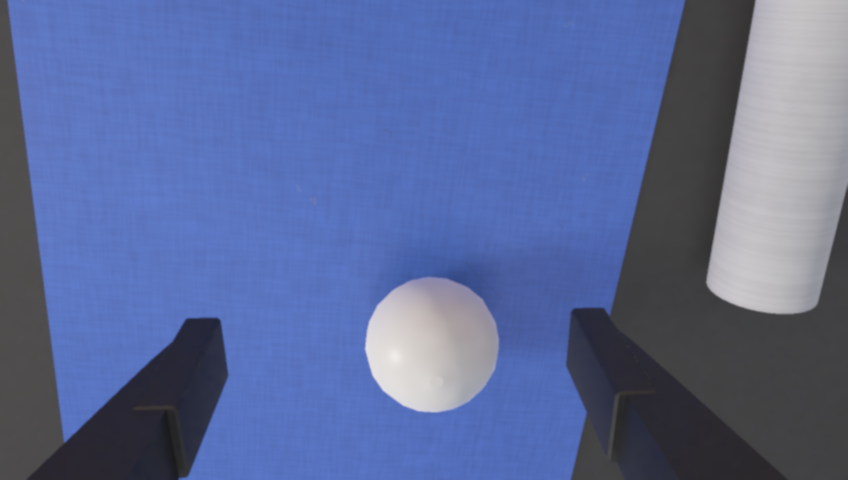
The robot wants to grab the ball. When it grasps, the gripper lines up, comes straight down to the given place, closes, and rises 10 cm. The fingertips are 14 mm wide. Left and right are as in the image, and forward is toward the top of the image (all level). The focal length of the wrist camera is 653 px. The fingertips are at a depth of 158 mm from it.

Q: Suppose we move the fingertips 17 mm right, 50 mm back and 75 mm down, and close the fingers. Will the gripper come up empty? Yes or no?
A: No

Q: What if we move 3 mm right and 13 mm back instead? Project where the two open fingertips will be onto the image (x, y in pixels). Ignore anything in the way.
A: [243, 392] and [574, 381]

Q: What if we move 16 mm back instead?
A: [233, 404] and [562, 394]

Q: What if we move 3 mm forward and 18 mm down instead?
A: [240, 302] and [551, 294]

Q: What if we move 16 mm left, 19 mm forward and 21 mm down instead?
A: [171, 241] and [492, 234]
